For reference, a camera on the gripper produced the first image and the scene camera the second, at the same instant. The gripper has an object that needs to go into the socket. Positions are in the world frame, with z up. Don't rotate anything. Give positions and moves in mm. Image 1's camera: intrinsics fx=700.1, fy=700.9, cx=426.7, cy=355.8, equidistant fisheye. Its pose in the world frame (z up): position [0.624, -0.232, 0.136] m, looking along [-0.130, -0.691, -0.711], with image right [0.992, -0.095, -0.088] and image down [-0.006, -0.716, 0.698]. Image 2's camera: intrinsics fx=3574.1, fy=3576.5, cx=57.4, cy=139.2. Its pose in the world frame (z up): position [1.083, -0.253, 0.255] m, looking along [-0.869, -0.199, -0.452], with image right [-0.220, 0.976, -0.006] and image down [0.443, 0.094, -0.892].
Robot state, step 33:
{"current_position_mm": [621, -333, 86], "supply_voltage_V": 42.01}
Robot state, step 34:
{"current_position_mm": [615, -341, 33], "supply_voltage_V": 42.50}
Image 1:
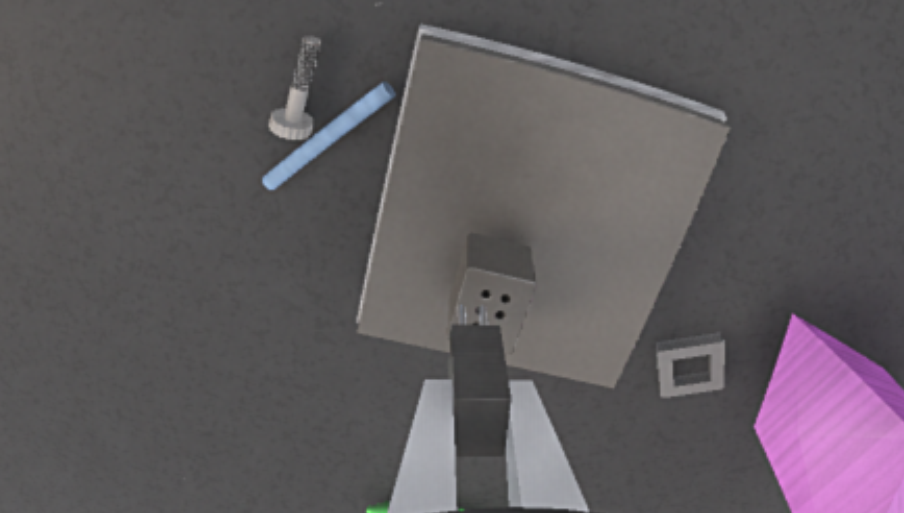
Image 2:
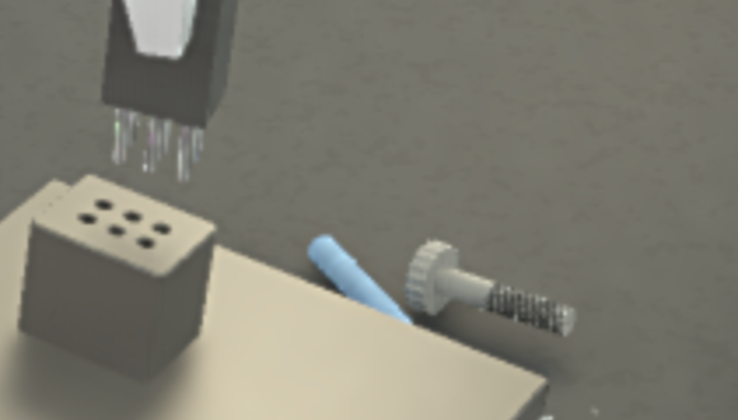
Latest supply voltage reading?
42.50 V

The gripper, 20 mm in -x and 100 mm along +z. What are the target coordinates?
[595, -341, 133]

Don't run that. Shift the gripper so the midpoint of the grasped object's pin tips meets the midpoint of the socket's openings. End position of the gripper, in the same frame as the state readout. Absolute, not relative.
[620, -345, 24]
